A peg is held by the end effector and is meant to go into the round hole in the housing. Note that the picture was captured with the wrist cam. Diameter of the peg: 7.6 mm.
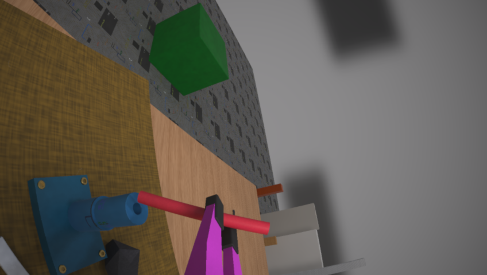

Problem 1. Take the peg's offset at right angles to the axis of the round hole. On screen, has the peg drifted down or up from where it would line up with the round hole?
Up

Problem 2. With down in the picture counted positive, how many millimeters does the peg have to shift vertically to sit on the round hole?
7 mm

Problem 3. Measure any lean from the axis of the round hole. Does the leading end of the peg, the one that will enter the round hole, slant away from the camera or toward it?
toward

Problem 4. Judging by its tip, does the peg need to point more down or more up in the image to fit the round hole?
down

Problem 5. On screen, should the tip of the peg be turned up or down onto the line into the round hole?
down

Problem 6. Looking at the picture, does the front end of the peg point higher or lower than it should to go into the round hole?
higher

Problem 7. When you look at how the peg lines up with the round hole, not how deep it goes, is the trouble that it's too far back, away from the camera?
No

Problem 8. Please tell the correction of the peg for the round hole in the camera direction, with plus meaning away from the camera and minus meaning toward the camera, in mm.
+8 mm
